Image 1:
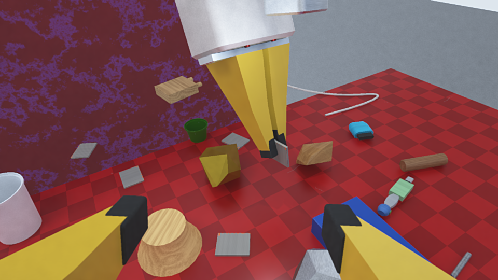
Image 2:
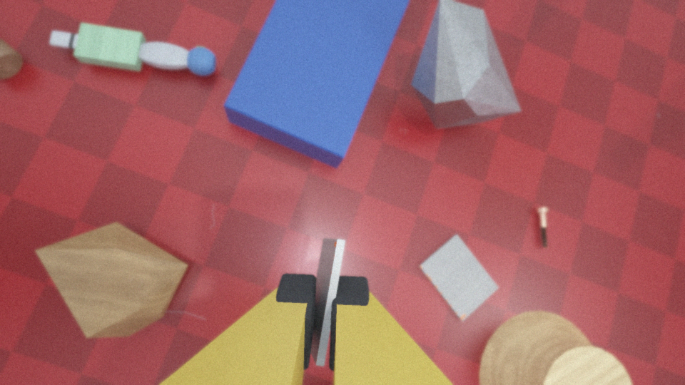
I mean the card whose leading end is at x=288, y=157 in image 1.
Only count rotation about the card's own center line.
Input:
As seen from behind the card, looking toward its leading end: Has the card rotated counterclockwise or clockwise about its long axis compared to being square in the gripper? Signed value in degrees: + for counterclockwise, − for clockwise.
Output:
-11
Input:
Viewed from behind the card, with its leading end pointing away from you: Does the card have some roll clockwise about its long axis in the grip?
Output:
yes
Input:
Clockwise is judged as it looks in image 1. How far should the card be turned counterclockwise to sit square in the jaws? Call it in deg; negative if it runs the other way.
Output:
-11
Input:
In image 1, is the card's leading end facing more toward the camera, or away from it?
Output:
toward
